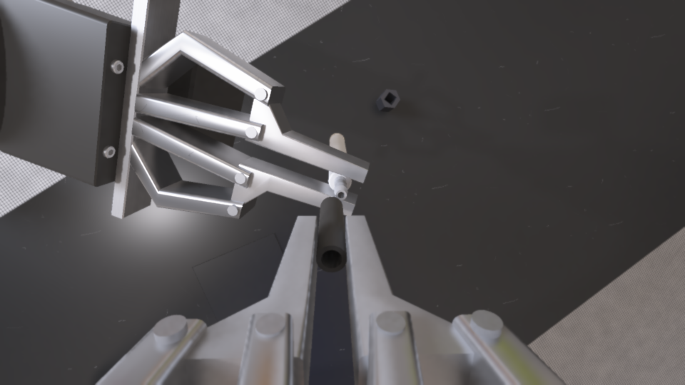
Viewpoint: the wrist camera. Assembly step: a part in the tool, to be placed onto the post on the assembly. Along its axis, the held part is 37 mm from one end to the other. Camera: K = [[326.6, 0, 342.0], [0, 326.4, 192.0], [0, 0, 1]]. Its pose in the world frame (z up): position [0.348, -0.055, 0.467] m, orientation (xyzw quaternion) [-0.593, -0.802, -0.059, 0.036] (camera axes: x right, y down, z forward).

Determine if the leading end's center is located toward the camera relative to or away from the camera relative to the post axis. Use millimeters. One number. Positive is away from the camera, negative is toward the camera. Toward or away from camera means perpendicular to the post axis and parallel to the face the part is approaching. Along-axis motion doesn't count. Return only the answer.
4
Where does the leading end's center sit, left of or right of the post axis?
left
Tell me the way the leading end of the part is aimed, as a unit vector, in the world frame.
[-0.31, 0.00, -0.95]
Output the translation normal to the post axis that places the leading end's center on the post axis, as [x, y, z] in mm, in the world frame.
[-4.4, 2.3, 1.4]
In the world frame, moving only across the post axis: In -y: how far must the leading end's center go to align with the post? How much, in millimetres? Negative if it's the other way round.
-2
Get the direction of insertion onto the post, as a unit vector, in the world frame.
[-0.31, 0.00, -0.95]
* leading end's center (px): [331, 206]
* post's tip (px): [341, 195]
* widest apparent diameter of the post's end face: 11 px
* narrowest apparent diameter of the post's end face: 10 px
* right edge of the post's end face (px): [346, 194]
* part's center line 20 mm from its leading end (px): [331, 230]
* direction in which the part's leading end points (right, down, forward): [-0.03, -0.34, 0.94]
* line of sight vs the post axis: 21 deg
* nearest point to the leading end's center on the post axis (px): [341, 197]
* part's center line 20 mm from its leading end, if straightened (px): [331, 230]
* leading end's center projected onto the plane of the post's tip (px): [331, 204]
